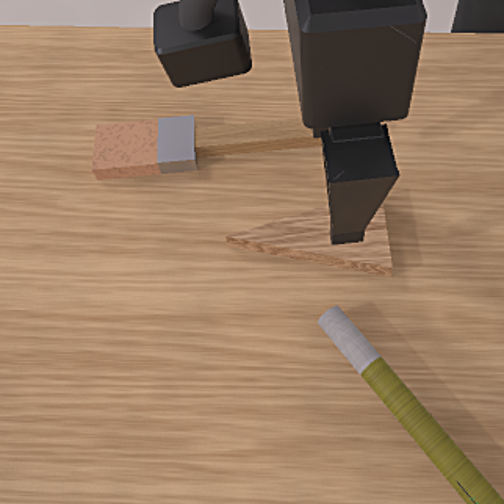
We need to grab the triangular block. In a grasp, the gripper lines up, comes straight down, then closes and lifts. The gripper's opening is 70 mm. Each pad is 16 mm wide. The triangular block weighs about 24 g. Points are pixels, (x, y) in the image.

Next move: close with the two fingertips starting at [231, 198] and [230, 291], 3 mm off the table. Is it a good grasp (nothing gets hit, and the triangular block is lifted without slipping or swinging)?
Yes
